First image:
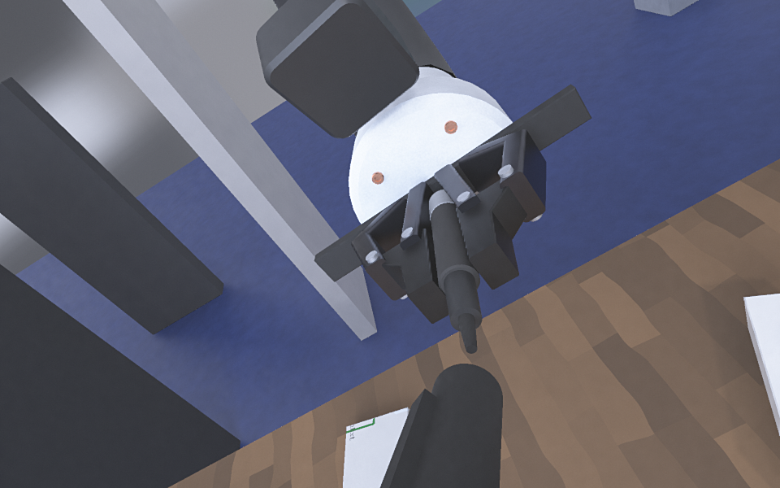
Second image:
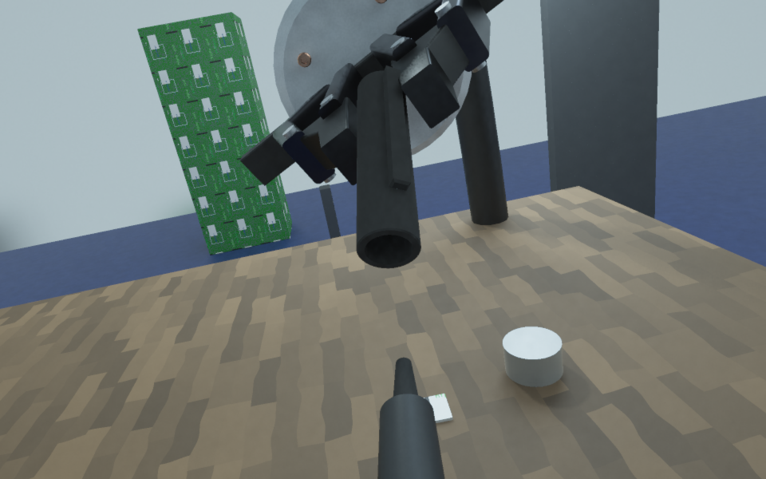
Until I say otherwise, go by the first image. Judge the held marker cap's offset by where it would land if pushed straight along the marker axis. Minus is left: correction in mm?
2.4 mm

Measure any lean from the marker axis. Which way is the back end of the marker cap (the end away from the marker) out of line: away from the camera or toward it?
Toward it

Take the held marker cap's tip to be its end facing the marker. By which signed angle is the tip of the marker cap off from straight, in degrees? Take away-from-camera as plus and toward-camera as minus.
+21°

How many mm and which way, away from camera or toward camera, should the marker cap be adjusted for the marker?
9.4 mm away from the camera.

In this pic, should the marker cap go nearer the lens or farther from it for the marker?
Farther

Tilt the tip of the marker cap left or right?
Left

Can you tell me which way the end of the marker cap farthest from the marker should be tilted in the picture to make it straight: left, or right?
Right

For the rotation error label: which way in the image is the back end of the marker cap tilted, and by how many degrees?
Left, 9°
